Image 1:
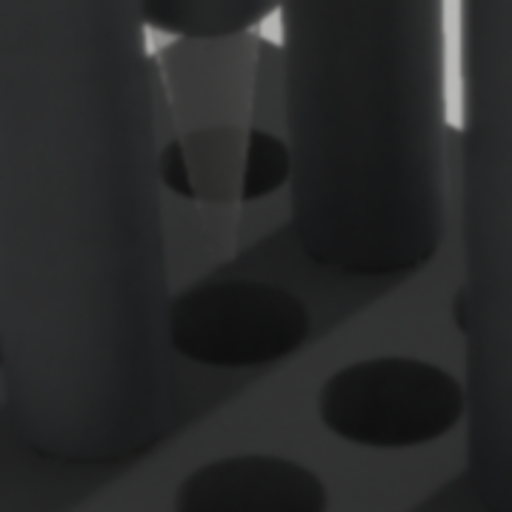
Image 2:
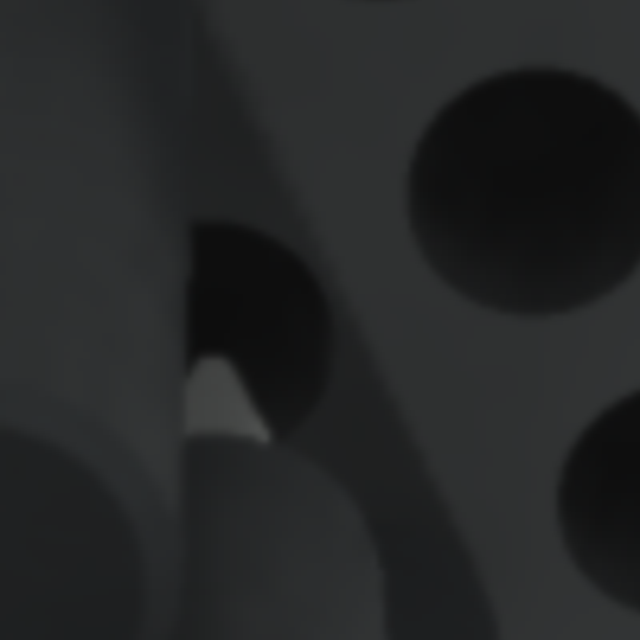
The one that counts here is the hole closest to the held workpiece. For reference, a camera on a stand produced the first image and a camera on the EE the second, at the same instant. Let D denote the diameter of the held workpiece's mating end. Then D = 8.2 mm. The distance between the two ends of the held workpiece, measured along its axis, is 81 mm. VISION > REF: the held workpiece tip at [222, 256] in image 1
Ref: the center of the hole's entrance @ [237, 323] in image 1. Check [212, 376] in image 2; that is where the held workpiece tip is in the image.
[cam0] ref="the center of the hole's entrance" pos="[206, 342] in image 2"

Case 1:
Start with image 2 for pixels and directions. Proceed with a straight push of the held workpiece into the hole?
Yes. It's lined up and straight, so guide it straight in.
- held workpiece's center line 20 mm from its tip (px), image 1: [204, 17]
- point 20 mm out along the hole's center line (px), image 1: [221, 91]
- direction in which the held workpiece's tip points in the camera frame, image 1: [-0.05, 0.74, 0.67]
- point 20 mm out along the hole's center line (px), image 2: [205, 520]
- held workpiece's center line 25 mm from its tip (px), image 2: [214, 616]
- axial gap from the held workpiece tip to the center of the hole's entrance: 6.0 mm
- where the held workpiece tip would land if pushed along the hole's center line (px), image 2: [213, 327]
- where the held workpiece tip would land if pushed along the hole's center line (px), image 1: [227, 323]
